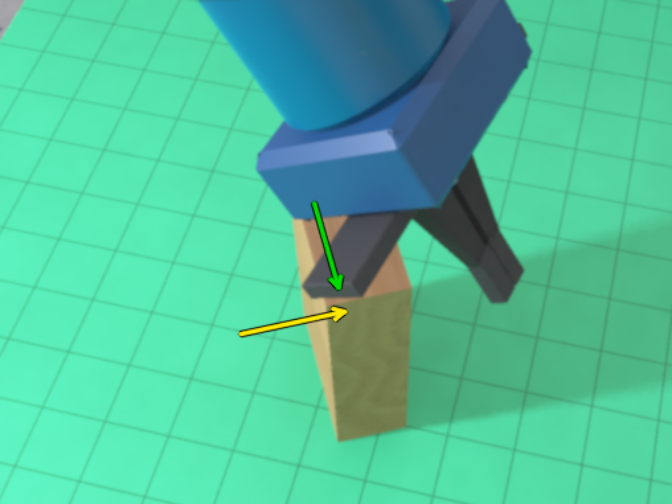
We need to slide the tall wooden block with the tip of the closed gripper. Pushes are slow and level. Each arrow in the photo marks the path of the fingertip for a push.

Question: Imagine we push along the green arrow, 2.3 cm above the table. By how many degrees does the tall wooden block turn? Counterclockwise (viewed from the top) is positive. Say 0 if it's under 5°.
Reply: 0
